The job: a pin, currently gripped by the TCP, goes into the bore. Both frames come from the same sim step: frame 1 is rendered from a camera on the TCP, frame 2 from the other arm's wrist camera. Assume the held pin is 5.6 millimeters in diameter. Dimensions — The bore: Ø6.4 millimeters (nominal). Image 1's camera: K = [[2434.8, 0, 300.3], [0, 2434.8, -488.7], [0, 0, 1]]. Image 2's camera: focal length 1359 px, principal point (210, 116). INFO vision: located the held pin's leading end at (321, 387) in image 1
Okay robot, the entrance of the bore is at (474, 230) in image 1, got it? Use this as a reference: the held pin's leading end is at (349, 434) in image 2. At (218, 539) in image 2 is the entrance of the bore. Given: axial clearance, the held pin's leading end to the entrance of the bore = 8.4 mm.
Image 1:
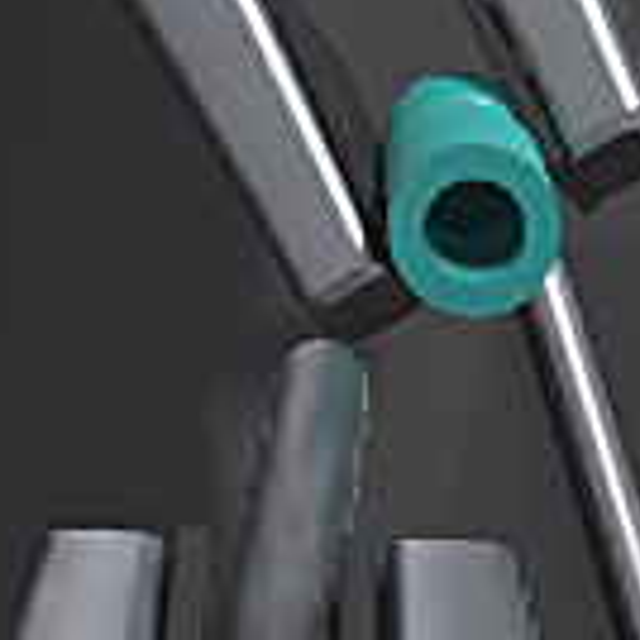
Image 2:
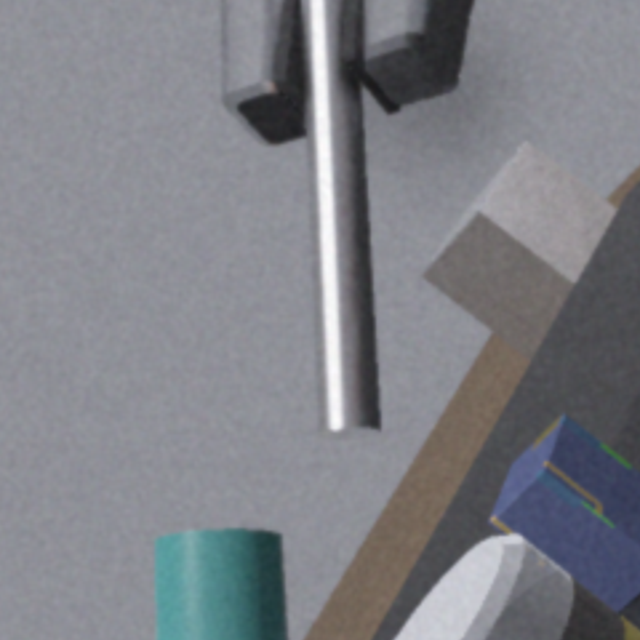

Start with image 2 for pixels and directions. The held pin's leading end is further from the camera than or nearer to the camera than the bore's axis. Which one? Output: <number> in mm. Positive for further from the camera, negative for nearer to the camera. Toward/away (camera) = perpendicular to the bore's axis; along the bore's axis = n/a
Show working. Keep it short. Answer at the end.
Image 2: tip at (349, 434), bore at (218, 539)
Image 1: tip at (321, 387), bore at (474, 230)
Let g be the gap along the axis, d the offset away from image 2's camera, and s the offset to the right in image 2
s ≈ 11.7 mm
In image 2 it looks 8.2 mm out along the axis: 0.99 g - 0.15 d + 0.01 s = 8.2
In image 1 it looks 7.0 mm out along the axis: 0.26 g + 0.92 d + 0.3 s = 7.0
Solving: g = 8.4 mm, d = 1.4 mm
=> +1.4
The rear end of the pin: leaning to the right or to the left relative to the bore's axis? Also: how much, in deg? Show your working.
Tip at (349, 434)
30 mm back along its center line: (334, 117)
If it were straight, that would be at (323, 121)
The difference has a component of 11.3 px to the right
At about 10.47 px/mm, that's 11.3 / 10.47 = 1.1 mm
Its rear end leans asin(1.1 / 30) = 2° that way, so its tip points to the left
=> 2° right
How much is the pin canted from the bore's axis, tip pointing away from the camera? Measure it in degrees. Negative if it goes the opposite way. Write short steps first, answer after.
Tip at (349, 434)
30 mm back along its center line: (334, 117)
If it were straight, that would be at (323, 121)
The difference has a component of 3.9 px nearer to the camera
At about 4.49 px/mm, that's 3.9 / 4.49 = 0.9 mm
Its rear end leans asin(0.9 / 30) = 2° that way, so its tip points further from the camera
=> +2
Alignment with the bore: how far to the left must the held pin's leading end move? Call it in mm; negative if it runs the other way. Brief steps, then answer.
Tip at (349, 434), bore at (218, 539)
Gap along the axis ≈ 8.4 mm
Pushed straight in, it lands at (358, 534)
Its miss has a component of 139.9 px to the right
Scale that way ≈ 11.98 px/mm
Offset = 139.9 / 11.98 = 11.7 mm
=> +11.7
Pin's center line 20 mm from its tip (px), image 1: (299, 516)
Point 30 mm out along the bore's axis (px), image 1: (507, 390)
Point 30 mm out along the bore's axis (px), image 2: (204, 204)
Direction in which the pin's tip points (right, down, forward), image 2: [0.01, 0.91, -0.41]
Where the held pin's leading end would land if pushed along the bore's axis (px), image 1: (322, 342)
